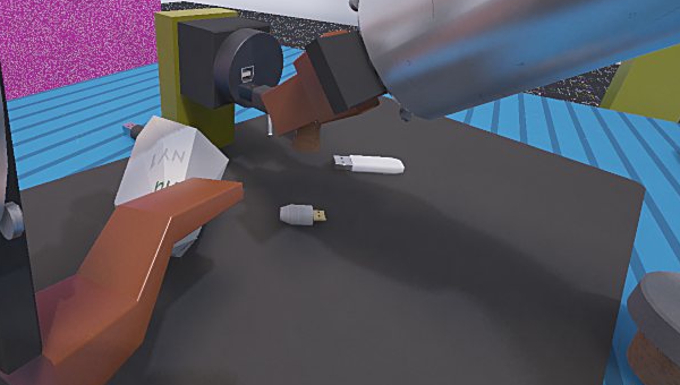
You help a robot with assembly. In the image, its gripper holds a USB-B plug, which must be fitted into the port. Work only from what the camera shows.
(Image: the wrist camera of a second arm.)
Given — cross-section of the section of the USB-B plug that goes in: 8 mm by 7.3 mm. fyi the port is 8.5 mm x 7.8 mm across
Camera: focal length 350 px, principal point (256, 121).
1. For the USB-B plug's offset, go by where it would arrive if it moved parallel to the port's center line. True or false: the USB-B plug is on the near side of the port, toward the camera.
True
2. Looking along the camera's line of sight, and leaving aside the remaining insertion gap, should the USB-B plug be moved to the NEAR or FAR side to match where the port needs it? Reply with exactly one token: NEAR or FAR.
FAR
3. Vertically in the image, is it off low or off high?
Low
